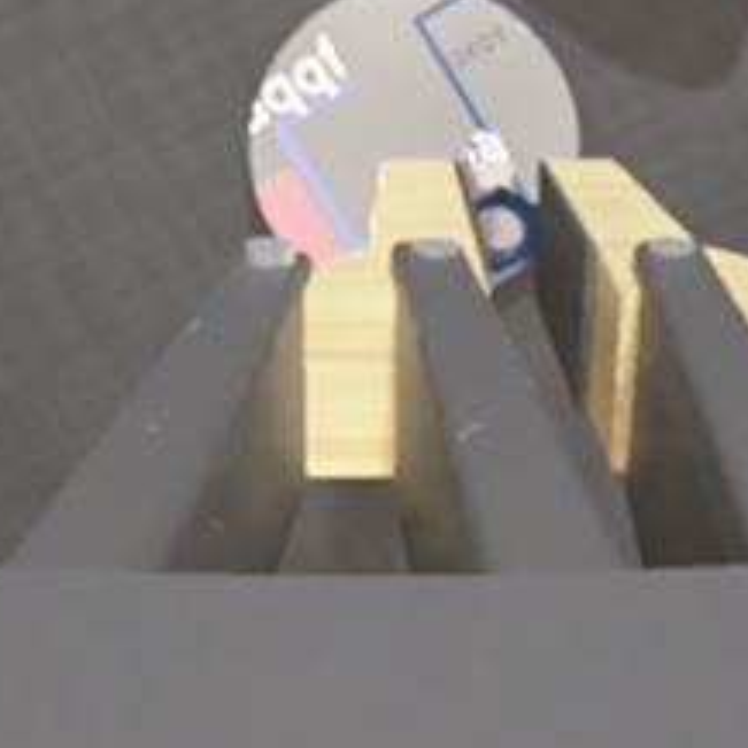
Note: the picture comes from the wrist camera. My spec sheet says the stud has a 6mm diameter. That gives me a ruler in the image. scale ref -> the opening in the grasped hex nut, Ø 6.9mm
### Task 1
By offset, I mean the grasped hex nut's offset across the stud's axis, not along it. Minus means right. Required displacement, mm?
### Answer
-1.8 mm
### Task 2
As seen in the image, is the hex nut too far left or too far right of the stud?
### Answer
Too far left
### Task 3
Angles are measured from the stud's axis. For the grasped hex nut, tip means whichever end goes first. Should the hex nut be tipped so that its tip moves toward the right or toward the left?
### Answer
Its tip should move toward the left.
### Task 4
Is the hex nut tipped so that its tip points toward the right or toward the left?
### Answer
Its tip points toward the right.
